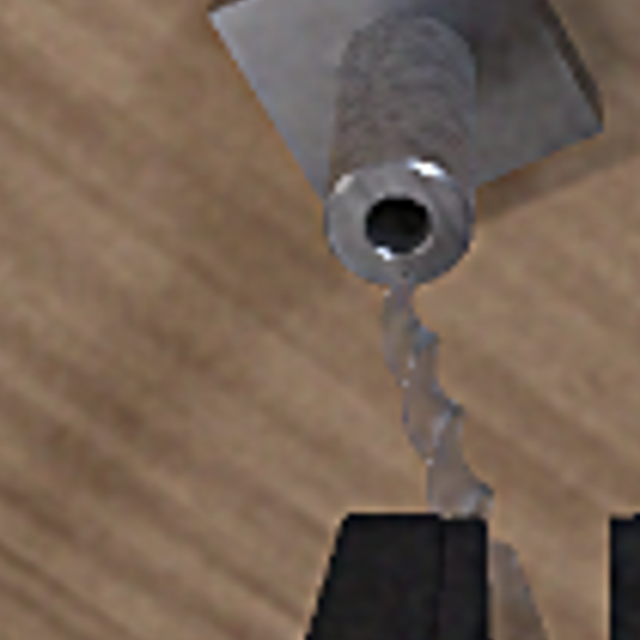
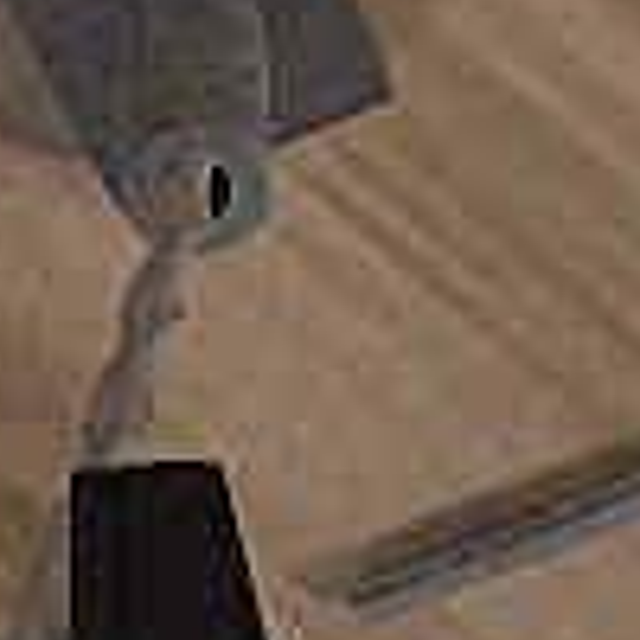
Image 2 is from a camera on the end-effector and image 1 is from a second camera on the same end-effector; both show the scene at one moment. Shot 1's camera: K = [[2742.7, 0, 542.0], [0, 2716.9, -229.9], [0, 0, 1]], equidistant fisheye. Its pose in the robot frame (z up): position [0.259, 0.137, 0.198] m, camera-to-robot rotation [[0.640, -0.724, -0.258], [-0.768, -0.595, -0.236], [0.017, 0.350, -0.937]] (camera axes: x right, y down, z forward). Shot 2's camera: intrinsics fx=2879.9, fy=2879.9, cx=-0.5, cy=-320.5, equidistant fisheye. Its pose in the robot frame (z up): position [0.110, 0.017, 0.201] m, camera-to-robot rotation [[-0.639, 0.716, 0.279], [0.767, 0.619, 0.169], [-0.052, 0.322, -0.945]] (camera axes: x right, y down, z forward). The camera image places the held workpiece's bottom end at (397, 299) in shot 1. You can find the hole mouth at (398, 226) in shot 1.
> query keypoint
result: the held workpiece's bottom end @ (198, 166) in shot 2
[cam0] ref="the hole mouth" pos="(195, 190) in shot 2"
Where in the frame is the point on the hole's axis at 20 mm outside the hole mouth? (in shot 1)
(389, 381)
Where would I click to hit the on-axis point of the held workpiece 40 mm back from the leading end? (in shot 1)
(497, 605)
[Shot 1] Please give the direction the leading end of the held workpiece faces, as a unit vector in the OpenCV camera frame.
[-0.19, -0.27, 0.95]
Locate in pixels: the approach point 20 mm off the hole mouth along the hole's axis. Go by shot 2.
(198, 347)
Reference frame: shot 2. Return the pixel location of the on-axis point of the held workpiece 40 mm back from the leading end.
(75, 558)
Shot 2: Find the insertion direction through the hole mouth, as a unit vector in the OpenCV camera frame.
[0.05, -0.32, 0.95]
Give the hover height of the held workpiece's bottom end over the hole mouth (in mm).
3.7 mm
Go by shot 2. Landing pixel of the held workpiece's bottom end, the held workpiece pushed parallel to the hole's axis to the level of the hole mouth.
(198, 140)
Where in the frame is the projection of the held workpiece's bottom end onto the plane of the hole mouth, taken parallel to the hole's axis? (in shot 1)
(398, 272)
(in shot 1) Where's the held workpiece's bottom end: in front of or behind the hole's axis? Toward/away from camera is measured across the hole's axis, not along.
Behind
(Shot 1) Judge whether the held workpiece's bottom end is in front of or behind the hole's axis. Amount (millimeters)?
Behind, 3.8 mm
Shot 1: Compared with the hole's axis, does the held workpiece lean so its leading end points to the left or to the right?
Left
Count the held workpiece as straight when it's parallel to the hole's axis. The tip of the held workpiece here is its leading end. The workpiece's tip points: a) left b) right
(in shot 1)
a
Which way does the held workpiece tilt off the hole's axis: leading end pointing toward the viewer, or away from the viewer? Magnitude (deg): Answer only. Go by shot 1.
Away, 5°
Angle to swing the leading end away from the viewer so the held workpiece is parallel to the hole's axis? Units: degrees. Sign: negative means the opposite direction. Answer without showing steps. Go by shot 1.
-5
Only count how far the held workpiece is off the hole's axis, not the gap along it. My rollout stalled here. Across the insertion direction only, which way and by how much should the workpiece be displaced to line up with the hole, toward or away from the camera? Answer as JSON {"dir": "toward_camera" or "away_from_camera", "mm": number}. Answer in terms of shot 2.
{"dir": "away_from_camera", "mm": 3.8}
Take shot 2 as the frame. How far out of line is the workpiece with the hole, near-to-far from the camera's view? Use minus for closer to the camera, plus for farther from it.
-3.8 mm
